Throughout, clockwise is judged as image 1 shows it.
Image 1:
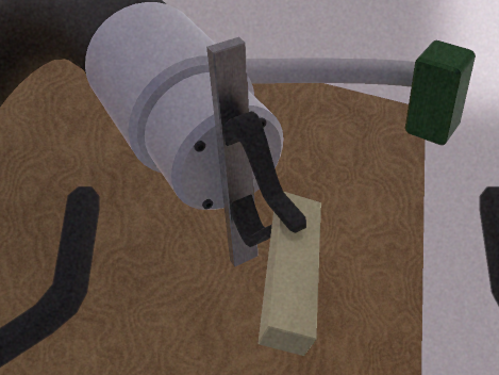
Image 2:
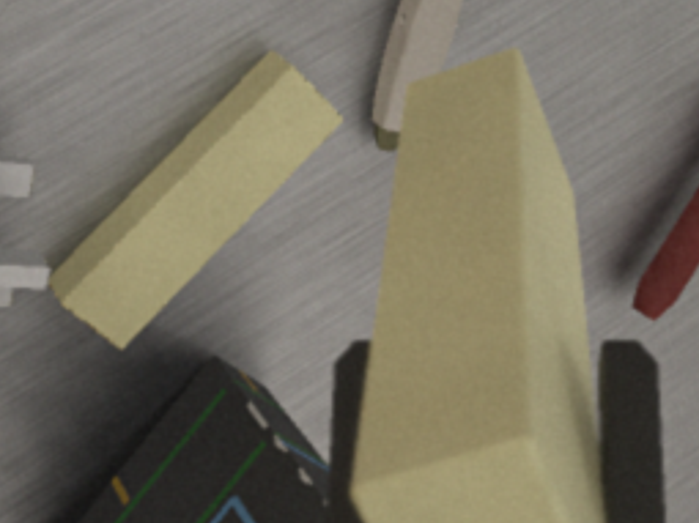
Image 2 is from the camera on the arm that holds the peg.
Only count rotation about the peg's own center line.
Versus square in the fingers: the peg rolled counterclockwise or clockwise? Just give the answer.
clockwise

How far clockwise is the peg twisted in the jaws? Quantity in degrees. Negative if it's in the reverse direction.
+20

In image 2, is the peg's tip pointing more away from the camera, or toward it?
away
